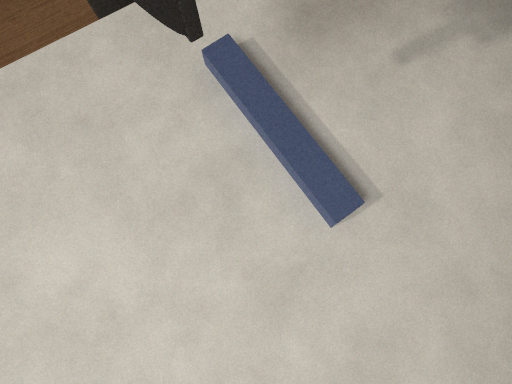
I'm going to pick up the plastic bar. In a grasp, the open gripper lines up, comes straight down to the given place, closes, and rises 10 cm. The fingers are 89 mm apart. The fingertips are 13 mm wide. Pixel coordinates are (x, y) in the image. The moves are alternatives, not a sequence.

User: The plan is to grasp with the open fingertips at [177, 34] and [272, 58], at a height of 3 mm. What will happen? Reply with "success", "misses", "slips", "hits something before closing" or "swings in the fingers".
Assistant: slips

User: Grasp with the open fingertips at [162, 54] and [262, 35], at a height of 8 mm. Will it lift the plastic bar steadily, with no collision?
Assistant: No.

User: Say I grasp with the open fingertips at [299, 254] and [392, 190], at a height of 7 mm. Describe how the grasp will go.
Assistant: It's held firmly, and lifts cleanly.

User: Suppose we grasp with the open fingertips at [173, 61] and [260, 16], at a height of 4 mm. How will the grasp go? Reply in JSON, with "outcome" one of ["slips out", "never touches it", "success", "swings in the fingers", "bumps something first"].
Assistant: {"outcome": "never touches it"}

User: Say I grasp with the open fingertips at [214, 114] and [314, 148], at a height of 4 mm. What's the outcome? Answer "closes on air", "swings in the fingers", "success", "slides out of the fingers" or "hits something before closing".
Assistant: hits something before closing
